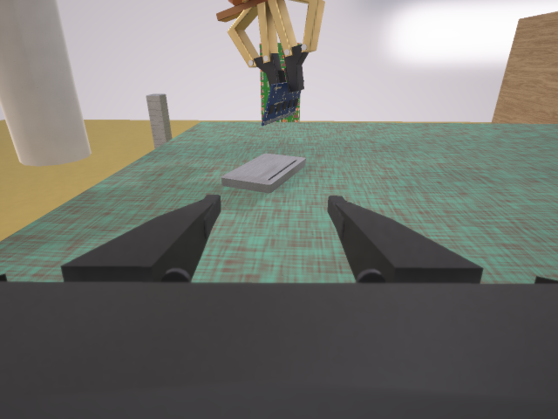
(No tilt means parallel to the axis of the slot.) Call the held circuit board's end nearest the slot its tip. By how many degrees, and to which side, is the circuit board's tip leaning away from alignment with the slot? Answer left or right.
16 degrees, left
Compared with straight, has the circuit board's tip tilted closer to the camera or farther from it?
Farther from the camera.
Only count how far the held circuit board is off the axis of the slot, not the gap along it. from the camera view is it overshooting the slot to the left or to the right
to the left
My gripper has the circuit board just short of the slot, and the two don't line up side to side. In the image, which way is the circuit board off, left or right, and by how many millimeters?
Left, 4.0 mm
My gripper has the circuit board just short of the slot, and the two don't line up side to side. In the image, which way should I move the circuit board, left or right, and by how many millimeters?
Right, 4.0 mm
